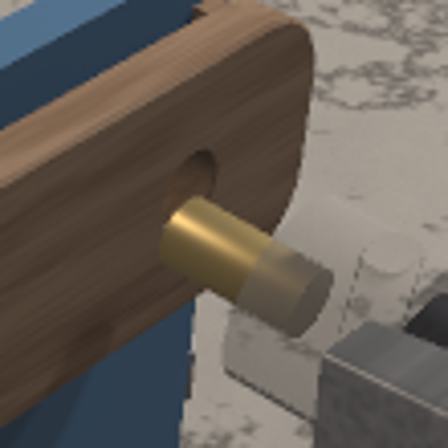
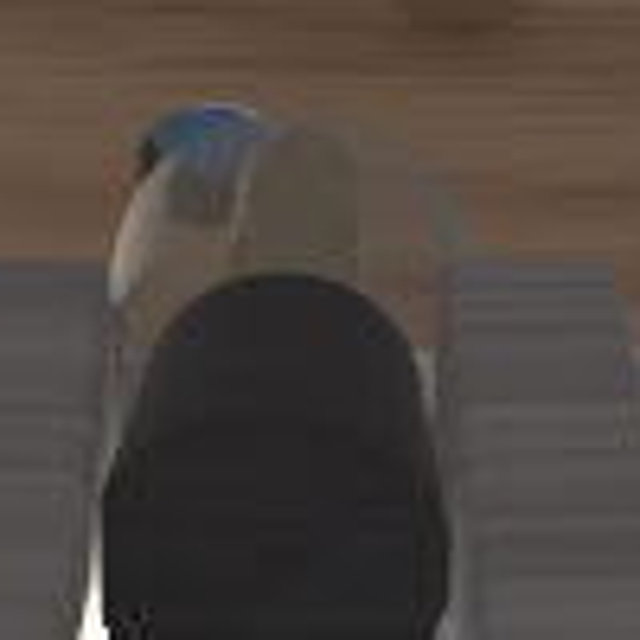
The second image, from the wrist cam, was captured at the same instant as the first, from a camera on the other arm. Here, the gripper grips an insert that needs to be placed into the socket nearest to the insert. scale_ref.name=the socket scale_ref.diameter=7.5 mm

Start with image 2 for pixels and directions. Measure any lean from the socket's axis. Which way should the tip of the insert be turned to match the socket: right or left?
Left
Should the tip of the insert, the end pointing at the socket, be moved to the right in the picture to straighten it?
No
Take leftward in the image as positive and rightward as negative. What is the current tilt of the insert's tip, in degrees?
-2°
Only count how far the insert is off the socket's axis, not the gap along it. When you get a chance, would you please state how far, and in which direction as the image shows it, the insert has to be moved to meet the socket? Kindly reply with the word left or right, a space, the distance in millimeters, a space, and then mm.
left 4.8 mm
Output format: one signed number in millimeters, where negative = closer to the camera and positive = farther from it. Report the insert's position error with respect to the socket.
-0.6
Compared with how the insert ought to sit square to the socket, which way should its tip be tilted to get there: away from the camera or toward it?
Toward it
